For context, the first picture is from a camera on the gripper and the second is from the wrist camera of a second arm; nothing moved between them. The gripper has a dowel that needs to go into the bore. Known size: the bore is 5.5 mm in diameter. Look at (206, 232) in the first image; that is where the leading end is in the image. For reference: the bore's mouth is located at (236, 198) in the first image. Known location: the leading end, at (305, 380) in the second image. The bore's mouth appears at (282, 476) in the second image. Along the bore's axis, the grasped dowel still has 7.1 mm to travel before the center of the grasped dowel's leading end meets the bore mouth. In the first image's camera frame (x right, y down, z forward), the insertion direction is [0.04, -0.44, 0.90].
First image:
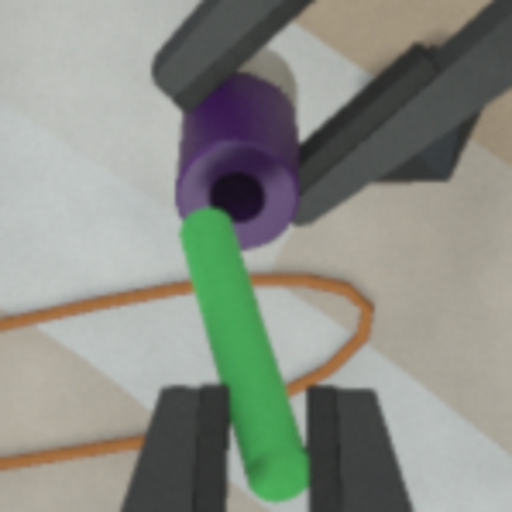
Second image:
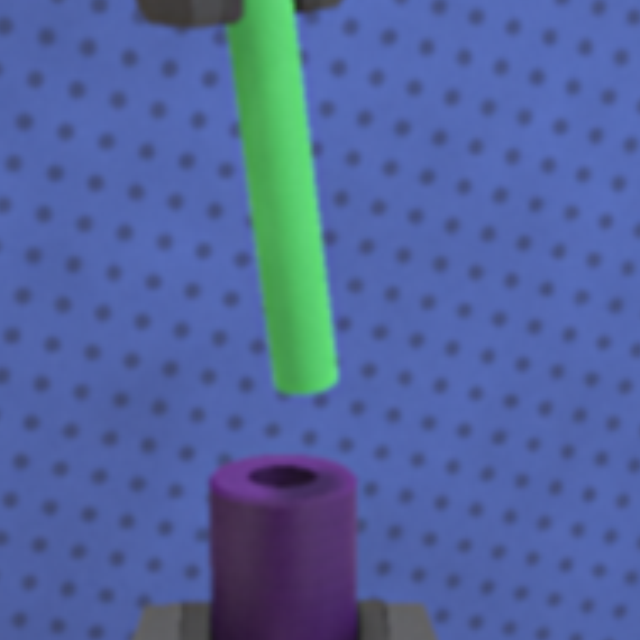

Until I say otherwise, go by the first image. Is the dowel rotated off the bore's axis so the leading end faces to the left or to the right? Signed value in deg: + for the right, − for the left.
-10
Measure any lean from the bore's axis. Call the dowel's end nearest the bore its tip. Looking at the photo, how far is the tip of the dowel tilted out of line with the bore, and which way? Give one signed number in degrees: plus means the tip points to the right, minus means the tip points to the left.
-10°
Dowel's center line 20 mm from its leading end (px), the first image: (240, 346)
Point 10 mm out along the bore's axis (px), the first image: (235, 249)
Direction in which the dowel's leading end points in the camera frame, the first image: [-0.13, -0.44, 0.89]
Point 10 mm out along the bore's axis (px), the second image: (281, 351)
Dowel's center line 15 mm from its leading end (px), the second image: (282, 197)
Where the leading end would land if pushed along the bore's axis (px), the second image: (306, 468)
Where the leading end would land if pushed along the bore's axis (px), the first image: (208, 196)
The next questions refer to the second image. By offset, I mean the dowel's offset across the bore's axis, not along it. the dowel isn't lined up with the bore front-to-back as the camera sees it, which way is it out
back, away from the camera
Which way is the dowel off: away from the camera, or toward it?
away
